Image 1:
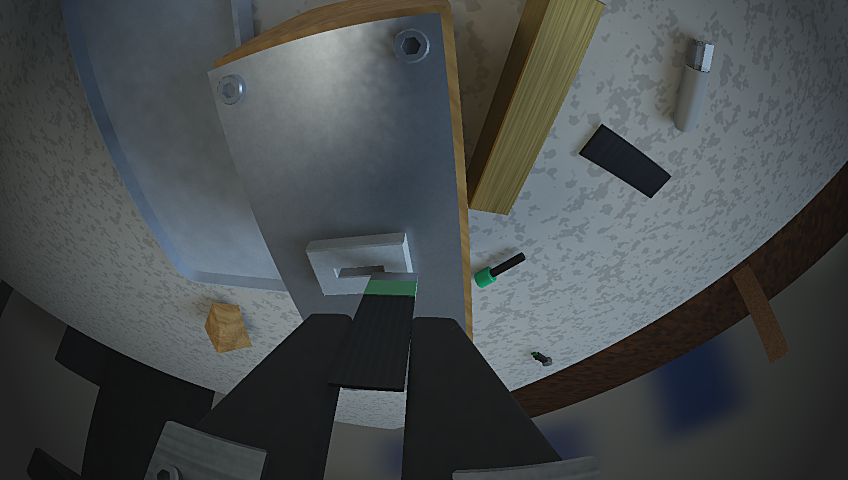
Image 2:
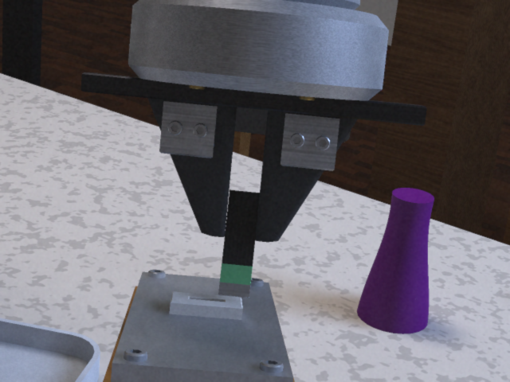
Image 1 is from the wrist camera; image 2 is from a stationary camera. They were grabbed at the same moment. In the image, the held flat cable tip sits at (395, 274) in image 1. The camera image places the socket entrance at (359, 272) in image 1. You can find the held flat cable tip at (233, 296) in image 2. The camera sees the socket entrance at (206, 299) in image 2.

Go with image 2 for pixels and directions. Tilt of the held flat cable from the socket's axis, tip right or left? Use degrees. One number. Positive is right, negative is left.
-0.7
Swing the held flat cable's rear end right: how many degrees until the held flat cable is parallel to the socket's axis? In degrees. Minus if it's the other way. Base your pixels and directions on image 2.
-0.7
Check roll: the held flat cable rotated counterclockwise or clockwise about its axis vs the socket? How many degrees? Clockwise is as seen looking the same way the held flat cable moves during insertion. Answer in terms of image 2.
6.6° clockwise
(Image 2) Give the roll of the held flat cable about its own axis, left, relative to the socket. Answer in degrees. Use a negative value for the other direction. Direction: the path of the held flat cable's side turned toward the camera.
6.6
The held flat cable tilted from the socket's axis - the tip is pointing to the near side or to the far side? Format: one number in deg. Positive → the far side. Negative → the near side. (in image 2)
-15.1
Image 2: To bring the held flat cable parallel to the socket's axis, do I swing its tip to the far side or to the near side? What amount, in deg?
15.1° to the far side
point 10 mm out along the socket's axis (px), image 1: (350, 303)
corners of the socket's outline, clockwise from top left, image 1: (334, 269), (382, 266), (384, 274), (337, 277)
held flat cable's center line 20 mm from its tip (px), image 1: (380, 327)
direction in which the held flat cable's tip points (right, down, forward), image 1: [0.02, -0.35, 0.93]
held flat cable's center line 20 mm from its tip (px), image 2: (240, 234)
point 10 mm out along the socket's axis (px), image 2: (209, 268)
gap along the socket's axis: 1.7 mm
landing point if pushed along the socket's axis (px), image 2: (233, 301)
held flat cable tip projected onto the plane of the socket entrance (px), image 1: (396, 269)
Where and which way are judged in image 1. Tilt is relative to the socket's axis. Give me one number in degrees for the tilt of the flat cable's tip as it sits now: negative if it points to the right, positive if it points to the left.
-4.3°
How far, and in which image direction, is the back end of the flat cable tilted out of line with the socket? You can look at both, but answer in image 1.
4.3° to the left
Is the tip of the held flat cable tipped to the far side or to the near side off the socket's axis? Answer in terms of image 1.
far side
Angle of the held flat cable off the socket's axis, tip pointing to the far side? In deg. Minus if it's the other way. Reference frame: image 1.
14.5
